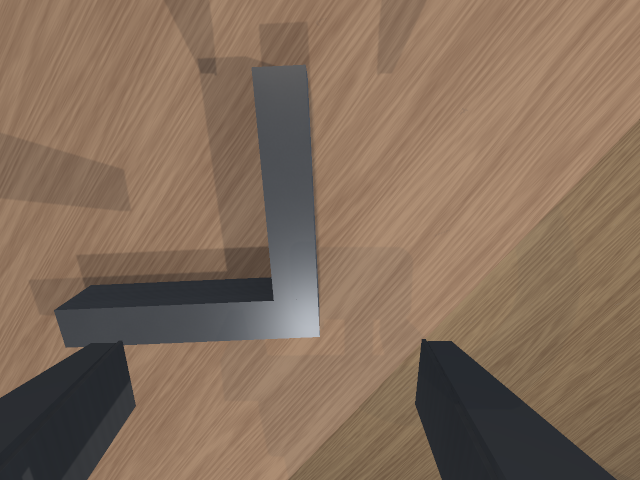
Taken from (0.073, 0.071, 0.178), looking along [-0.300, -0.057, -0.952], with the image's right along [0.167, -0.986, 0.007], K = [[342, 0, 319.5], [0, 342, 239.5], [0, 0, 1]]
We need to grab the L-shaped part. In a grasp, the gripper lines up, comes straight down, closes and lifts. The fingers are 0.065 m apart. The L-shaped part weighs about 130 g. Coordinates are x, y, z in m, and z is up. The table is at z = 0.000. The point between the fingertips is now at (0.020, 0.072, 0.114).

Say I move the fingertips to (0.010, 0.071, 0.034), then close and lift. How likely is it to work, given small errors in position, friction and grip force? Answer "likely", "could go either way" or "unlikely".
unlikely
